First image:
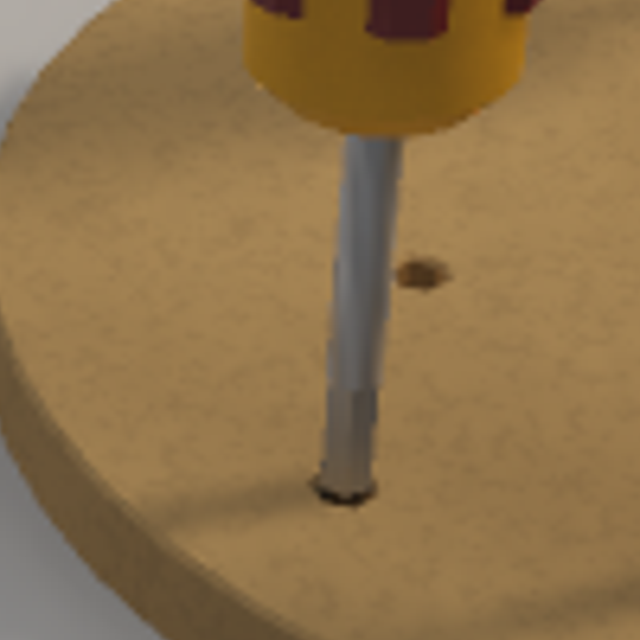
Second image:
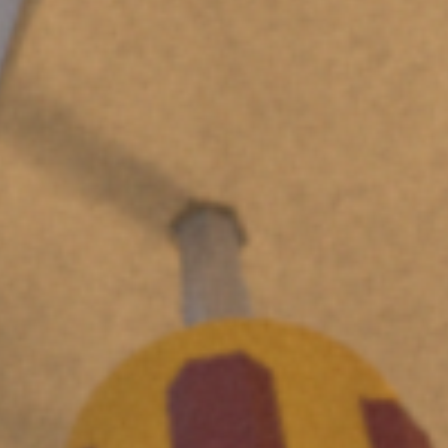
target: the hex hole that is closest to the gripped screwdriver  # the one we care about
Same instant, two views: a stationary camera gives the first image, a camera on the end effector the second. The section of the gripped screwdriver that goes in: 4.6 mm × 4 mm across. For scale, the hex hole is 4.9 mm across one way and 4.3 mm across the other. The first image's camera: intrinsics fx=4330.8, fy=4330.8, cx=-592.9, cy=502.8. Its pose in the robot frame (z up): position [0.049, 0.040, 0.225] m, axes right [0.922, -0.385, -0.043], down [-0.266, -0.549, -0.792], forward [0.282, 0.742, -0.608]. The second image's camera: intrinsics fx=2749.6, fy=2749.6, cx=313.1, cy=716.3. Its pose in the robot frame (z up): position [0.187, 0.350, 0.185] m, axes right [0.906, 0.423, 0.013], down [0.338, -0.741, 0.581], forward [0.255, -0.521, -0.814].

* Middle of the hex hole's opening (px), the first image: [344, 486]
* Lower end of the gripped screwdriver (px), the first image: [345, 484]
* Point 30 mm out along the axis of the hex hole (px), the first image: [379, 175]
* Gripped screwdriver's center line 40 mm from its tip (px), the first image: [383, 36]
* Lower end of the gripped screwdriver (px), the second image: [206, 237]
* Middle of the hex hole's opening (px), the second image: [207, 234]
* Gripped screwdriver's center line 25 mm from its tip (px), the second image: [228, 389]
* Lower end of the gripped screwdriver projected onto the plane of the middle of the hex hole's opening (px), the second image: [206, 235]
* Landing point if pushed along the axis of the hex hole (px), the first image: [344, 487]

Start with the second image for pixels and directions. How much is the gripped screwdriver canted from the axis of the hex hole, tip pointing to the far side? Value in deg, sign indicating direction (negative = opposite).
4

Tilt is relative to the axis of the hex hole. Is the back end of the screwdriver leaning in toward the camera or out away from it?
toward

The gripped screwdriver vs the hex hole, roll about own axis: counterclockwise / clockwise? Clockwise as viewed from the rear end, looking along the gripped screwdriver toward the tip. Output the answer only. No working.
Clockwise

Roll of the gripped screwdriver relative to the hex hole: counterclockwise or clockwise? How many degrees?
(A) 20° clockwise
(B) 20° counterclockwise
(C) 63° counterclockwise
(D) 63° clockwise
A

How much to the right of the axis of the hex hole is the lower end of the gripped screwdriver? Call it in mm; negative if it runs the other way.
-0.1

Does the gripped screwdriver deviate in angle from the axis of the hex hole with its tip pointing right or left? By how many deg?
Left, 4°
